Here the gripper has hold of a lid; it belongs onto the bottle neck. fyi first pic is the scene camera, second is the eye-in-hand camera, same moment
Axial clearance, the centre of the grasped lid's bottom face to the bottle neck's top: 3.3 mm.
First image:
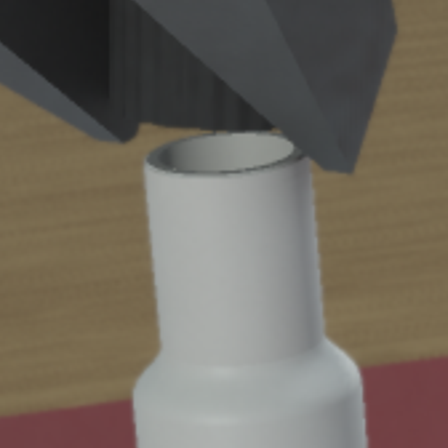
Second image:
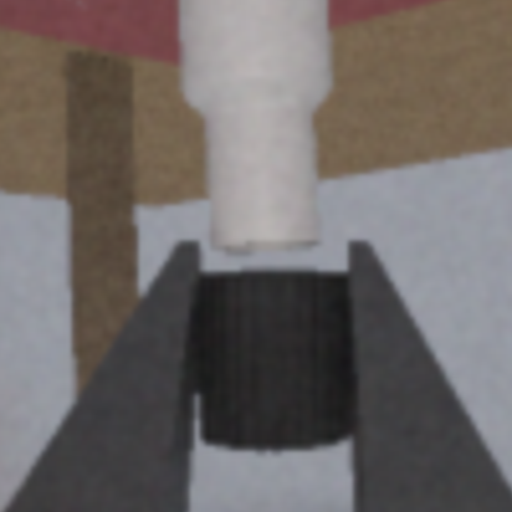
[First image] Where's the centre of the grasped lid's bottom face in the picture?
[224, 109]
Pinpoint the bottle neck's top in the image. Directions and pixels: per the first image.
[226, 152]
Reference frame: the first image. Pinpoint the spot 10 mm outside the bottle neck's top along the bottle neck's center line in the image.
[215, 37]
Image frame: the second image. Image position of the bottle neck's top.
[266, 247]
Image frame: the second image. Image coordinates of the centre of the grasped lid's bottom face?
[273, 273]
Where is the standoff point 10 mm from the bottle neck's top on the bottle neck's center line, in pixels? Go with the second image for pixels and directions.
[270, 325]
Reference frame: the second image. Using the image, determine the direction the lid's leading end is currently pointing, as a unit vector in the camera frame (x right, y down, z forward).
[-0.01, -0.99, 0.16]
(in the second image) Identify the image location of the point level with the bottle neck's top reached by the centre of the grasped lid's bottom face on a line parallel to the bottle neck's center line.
[271, 248]
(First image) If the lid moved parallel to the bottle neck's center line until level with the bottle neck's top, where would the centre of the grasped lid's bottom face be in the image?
[227, 146]
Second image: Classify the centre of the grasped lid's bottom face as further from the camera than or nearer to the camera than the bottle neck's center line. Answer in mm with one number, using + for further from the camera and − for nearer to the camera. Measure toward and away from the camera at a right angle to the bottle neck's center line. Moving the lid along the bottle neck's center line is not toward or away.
2
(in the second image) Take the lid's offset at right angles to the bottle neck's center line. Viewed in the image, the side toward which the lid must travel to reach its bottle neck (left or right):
Left
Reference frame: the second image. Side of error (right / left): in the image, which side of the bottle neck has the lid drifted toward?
Right
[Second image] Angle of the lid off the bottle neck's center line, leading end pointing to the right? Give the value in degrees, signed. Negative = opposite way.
3
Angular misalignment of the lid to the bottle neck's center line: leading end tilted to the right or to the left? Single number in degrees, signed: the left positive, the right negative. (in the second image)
-3
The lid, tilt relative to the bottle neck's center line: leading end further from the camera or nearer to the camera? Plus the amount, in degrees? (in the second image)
7° nearer
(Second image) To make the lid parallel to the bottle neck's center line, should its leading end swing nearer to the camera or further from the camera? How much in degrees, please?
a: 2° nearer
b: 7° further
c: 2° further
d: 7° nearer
b
